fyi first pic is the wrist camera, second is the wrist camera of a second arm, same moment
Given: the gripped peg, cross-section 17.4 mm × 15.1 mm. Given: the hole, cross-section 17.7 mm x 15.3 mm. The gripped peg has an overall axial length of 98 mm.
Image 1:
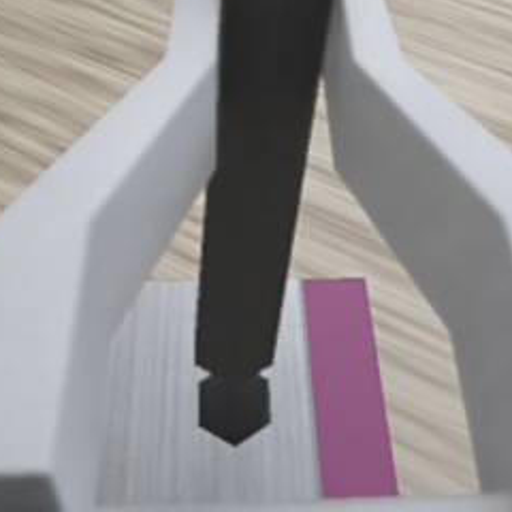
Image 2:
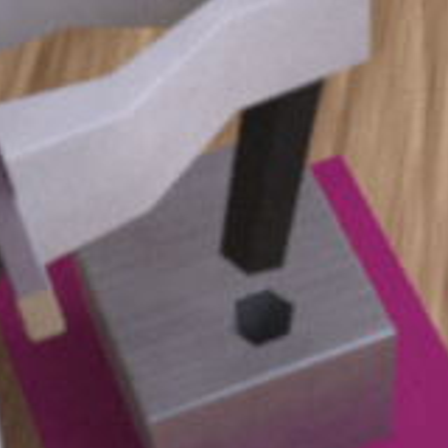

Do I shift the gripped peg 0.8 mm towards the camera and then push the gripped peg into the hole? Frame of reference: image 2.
Not yet. Tilt the gripped peg's top 10.8° left, pivoting on its leading end. Then make that move, and slide it straight in.
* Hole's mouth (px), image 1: (234, 402)
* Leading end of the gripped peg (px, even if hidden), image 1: (232, 348)
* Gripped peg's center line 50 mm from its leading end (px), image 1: (256, 154)
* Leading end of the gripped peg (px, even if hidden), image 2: (253, 249)
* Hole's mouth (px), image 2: (260, 316)
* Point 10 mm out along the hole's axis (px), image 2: (258, 292)
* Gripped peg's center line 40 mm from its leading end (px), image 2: (276, 126)
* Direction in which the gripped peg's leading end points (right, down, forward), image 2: [-0.17, 0.44, 0.88]
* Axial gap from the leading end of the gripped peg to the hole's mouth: 25.5 mm
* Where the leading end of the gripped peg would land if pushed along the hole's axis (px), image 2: (260, 313)
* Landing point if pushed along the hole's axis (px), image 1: (230, 401)

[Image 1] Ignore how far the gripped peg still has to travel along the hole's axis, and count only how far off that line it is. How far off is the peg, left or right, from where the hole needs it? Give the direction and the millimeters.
0.8 mm left

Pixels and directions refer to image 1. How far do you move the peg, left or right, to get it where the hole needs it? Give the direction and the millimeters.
0.8 mm right
